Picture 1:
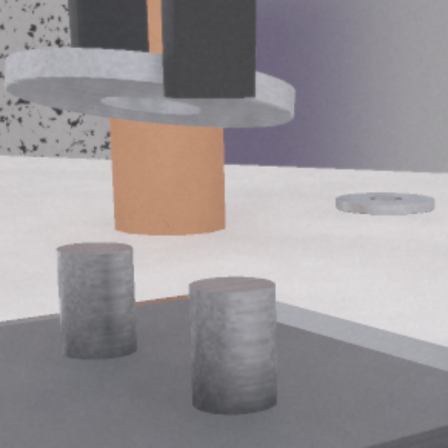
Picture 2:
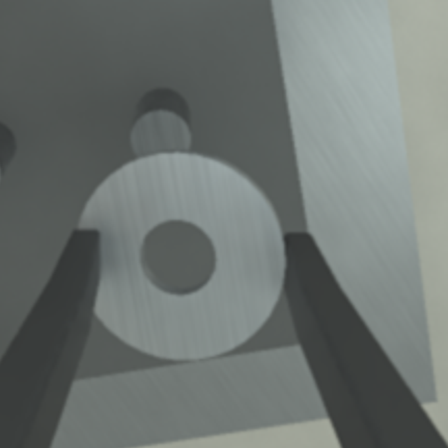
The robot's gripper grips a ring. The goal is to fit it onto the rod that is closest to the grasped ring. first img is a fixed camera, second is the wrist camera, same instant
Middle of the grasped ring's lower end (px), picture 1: [152, 105]
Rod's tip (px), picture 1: [232, 284]
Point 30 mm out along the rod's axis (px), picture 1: [228, 120]
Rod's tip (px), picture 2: [160, 139]
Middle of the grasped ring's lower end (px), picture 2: [180, 251]
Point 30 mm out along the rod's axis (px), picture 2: [157, 181]
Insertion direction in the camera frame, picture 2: [0.02, -0.24, 0.97]
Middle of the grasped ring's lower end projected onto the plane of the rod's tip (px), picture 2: [180, 194]
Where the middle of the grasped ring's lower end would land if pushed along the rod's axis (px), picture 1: [160, 297]

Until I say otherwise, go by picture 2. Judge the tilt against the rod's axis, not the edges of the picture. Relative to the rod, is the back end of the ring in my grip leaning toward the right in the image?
No

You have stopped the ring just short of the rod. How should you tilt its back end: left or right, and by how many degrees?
Right, 8°

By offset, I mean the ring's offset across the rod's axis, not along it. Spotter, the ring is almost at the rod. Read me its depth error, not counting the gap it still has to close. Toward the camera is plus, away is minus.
-15.7 mm

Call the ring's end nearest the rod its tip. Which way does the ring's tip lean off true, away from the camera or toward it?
Away

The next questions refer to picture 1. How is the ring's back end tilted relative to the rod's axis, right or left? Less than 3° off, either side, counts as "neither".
Right

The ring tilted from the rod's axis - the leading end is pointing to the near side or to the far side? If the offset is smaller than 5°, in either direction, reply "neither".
Near side

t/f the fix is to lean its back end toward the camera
true
